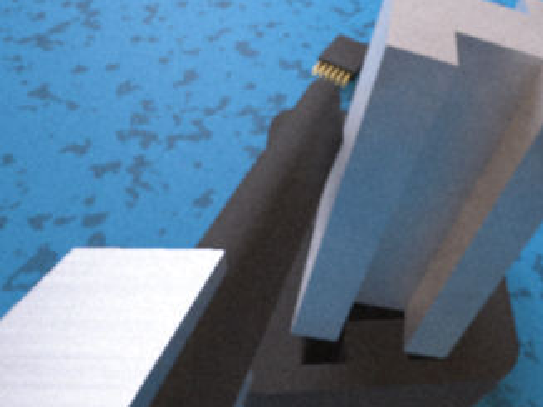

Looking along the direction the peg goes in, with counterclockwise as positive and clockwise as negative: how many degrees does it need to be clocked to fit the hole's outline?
8°
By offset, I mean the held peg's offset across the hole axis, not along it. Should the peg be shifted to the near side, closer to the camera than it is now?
No
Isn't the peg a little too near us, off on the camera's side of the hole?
Yes
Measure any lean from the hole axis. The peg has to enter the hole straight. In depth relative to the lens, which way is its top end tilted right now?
Away from the lens
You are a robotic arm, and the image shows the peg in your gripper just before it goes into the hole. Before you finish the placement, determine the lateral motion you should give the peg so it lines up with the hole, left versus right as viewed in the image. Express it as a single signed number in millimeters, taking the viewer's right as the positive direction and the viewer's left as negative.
+1.3 mm
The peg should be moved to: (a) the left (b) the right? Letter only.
b
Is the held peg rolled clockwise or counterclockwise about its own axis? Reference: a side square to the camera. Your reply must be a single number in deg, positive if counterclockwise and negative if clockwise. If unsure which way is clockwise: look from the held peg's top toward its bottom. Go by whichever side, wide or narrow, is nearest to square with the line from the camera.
+17
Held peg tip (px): (376, 276)
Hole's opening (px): (377, 289)
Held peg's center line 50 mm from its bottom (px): (432, 157)
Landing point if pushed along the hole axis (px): (372, 291)
